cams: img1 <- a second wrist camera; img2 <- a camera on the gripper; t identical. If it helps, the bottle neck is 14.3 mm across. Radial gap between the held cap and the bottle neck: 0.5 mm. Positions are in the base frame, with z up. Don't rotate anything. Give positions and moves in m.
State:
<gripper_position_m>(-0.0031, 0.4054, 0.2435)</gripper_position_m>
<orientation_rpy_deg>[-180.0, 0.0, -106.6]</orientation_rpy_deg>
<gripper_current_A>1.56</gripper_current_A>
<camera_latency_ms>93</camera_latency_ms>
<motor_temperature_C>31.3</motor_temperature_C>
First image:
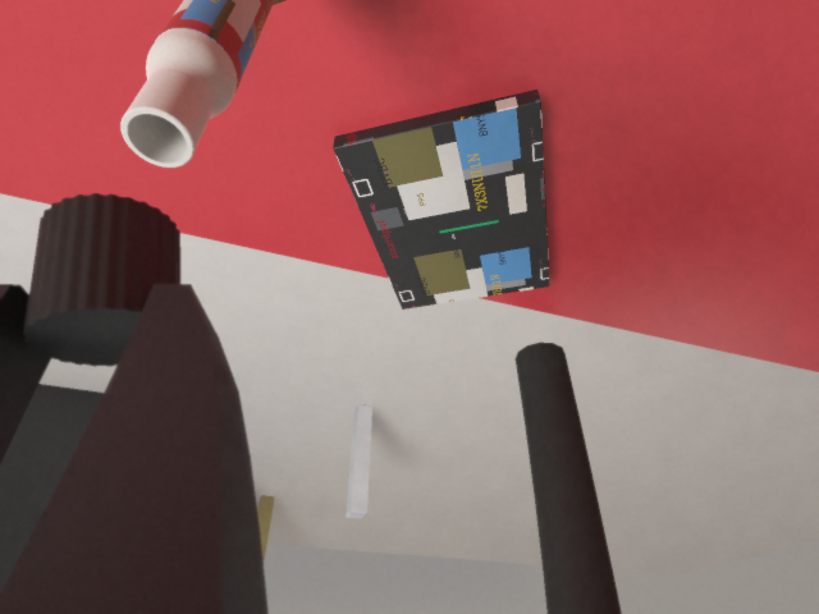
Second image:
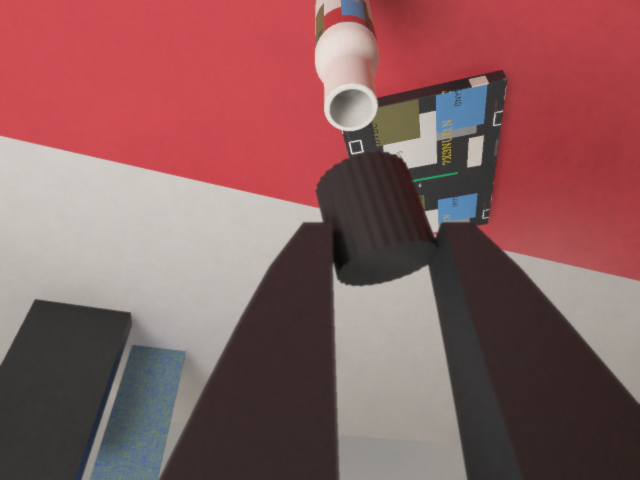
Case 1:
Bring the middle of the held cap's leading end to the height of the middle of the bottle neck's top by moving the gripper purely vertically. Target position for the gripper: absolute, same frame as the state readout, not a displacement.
(-0.0031, 0.4054, 0.2156)
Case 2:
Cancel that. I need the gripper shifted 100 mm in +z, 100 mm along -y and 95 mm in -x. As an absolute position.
(-0.0981, 0.3054, 0.3435)
